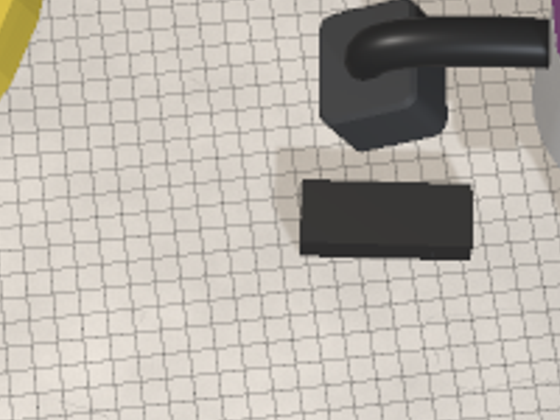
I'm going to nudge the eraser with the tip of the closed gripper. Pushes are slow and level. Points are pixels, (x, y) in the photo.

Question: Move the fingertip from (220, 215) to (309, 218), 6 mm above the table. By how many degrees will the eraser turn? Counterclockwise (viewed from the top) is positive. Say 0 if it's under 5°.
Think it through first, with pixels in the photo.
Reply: In the photo, it goes mostly right.
The center of mass is at (385, 220).
The push's line passes through the center of mass.
Pushing right, through the center of mass, slides it with almost no turn.
Answer: 0
